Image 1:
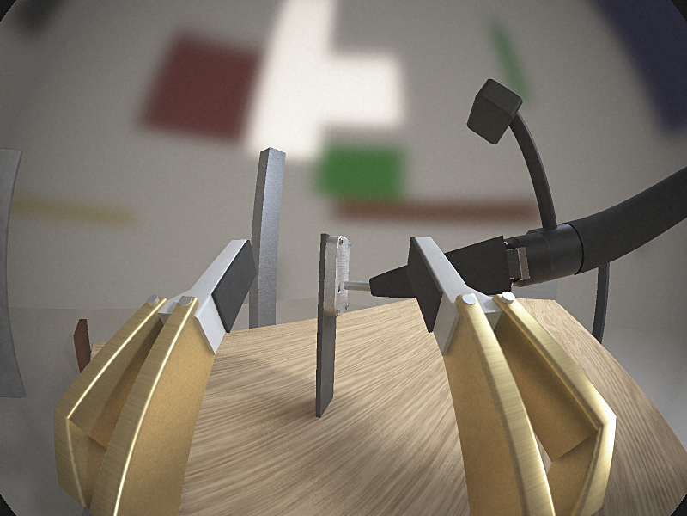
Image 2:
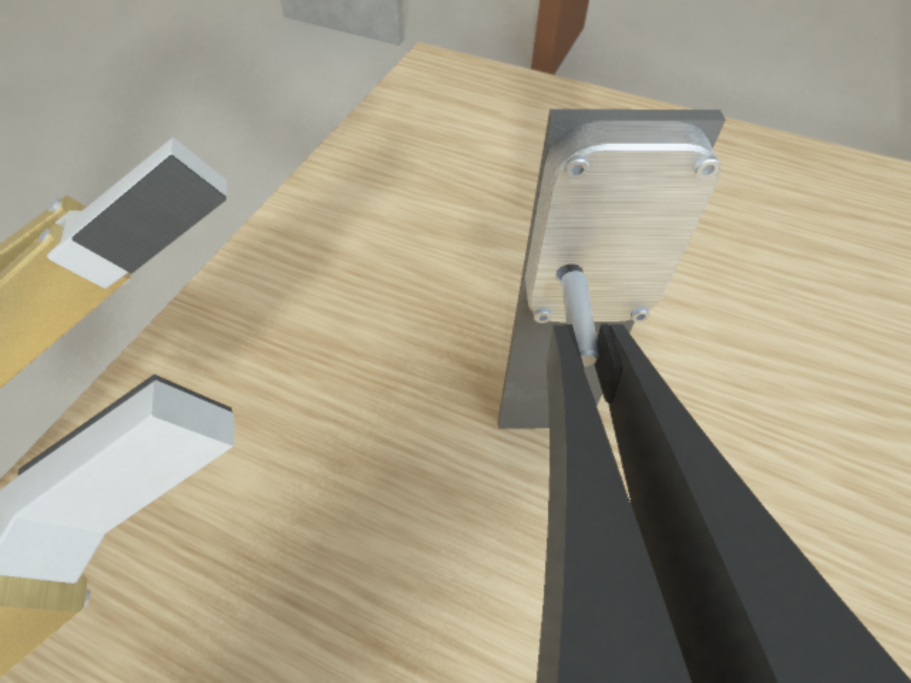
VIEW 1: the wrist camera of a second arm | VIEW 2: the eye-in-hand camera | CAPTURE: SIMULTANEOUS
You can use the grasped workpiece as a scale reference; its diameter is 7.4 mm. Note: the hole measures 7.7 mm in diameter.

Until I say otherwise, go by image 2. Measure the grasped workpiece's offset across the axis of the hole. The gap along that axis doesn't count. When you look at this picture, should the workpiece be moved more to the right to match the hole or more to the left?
left
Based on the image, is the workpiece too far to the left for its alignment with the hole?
No
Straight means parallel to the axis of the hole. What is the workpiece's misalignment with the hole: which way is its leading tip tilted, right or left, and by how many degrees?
Right, 2 degrees
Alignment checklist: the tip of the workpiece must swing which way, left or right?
left
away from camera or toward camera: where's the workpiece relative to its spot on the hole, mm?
toward camera, 2.8 mm
